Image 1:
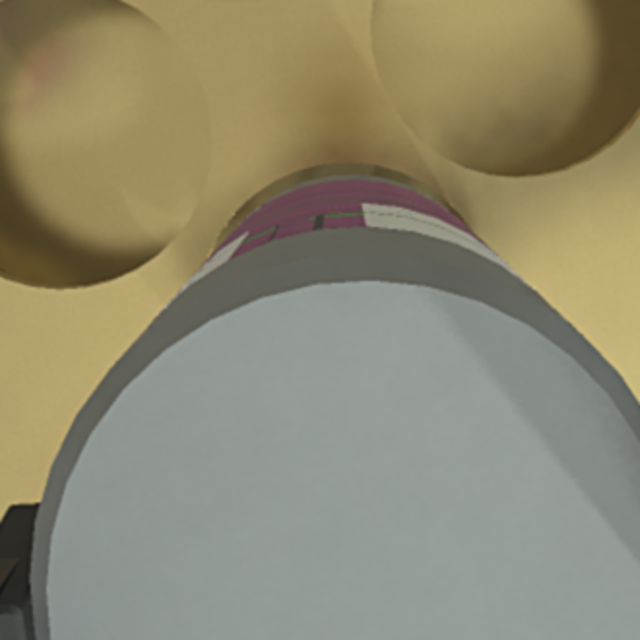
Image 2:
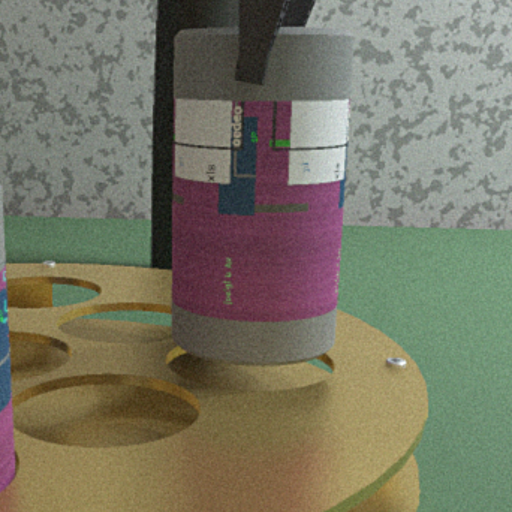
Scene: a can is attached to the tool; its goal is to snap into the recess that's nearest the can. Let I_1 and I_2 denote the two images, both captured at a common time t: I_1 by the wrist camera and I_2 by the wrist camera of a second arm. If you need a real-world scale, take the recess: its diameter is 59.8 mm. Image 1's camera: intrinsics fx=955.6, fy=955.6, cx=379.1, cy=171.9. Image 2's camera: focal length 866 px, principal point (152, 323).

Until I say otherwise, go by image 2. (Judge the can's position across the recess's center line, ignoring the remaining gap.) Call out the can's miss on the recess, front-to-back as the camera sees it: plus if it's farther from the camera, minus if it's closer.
+0.6 mm

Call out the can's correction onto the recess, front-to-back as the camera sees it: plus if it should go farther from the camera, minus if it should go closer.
-0.6 mm

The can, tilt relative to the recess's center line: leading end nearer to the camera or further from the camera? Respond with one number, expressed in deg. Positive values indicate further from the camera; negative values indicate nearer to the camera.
-0.1

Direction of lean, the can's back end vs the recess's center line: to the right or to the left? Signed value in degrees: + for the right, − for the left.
0.0

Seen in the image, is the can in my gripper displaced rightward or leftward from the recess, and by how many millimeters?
Rightward, 0.7 mm

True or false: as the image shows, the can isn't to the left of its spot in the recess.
True

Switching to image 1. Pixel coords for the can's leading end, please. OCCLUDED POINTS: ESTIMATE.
(351, 321)

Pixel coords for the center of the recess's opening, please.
(347, 310)

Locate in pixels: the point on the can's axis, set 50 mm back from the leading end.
(354, 398)

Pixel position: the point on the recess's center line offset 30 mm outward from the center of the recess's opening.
(348, 347)

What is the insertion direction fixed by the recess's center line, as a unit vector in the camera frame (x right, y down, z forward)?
[-0.04, -0.06, 1.00]

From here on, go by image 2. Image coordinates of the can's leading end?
(252, 341)

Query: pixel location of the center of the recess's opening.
(249, 360)

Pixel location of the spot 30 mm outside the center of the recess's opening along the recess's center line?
(252, 278)

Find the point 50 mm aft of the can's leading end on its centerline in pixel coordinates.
(257, 200)

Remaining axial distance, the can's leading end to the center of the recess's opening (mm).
6.9 mm

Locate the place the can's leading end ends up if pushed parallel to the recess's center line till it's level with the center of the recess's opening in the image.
(251, 360)

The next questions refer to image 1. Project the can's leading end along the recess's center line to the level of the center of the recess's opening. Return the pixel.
(350, 313)
